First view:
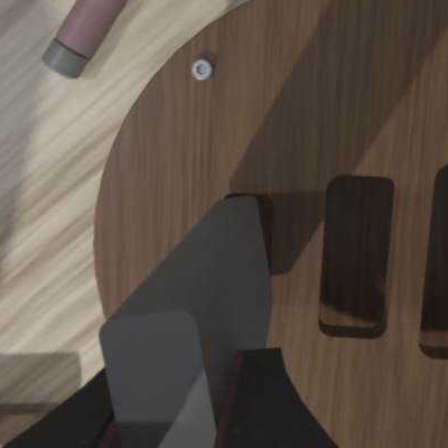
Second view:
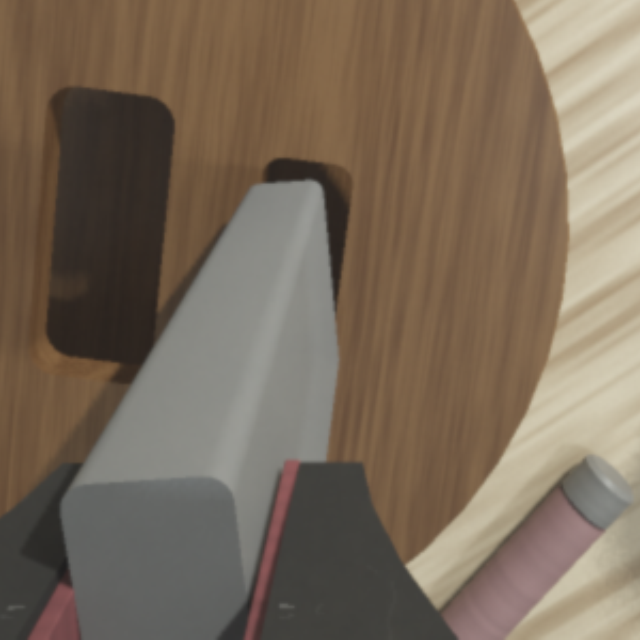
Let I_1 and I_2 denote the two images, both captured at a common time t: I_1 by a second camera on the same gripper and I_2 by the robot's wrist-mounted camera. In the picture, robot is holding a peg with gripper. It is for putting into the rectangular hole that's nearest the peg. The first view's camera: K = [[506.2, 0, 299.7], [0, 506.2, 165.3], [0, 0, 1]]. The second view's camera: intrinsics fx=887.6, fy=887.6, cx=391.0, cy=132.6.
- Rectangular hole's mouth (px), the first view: [245, 252]
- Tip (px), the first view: [244, 253]
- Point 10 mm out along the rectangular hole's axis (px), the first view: [241, 266]
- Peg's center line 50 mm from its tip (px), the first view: [207, 344]
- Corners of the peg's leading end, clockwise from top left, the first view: [213, 200], [256, 194], [274, 305], [232, 311]
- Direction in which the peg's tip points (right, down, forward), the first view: [0.01, -0.11, 0.99]
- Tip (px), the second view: [293, 279]
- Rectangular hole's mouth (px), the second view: [297, 264]
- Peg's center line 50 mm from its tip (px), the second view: [234, 479]
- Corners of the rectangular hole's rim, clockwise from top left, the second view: [264, 154], [355, 166], [328, 370], [240, 359]
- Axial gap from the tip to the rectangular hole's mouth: 0.0037 m
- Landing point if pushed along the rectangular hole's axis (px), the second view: [296, 272]
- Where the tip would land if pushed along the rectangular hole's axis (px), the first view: [245, 248]
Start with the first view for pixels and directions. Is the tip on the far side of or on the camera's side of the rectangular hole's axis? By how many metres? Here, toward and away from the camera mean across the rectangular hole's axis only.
Camera's side, 0.0011 m
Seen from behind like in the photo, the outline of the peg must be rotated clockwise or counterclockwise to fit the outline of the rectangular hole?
clockwise
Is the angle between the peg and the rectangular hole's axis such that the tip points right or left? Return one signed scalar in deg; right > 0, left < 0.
1.1
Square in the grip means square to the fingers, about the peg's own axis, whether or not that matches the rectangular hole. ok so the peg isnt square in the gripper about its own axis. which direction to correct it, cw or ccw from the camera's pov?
cw
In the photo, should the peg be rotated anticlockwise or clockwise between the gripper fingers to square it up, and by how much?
It should be rotated 4.0° clockwise between the fingers.
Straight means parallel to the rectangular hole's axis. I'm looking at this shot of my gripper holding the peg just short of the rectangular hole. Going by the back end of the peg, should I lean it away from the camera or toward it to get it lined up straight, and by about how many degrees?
Away from the camera, 2.2°
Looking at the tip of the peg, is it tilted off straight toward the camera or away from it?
Away
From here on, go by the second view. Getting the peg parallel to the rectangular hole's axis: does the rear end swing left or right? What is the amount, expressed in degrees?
Left, 0.9 degrees
